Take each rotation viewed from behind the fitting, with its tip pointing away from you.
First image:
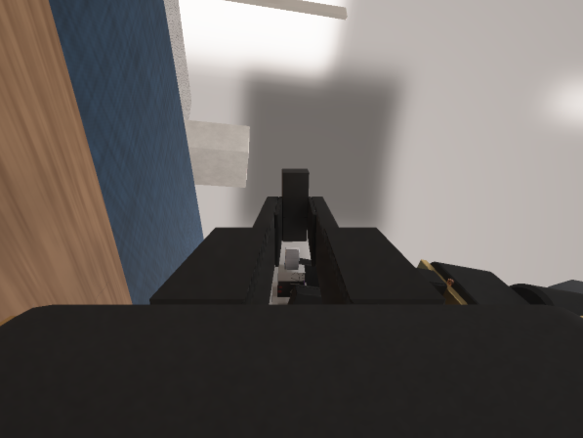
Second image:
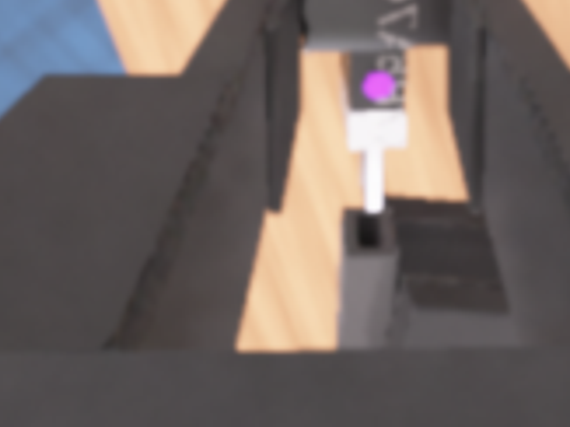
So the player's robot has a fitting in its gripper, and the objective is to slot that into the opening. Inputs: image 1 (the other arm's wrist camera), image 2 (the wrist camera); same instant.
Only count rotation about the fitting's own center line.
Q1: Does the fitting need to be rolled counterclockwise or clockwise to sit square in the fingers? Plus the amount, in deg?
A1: Clockwise, 7°
